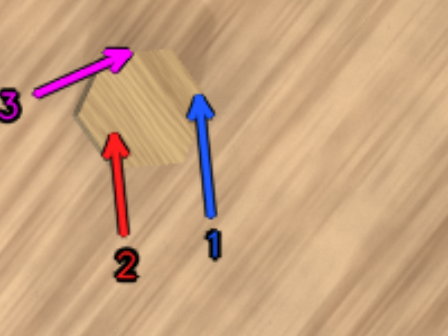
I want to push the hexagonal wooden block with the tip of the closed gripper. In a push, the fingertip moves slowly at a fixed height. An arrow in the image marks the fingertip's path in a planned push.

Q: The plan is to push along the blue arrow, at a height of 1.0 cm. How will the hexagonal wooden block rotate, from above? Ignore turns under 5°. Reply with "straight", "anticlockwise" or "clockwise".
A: anticlockwise

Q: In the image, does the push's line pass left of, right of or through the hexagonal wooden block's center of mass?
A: Right of it

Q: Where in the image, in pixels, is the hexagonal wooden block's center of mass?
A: (139, 109)

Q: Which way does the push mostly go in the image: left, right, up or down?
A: up

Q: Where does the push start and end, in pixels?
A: From (210, 214) to (198, 98)
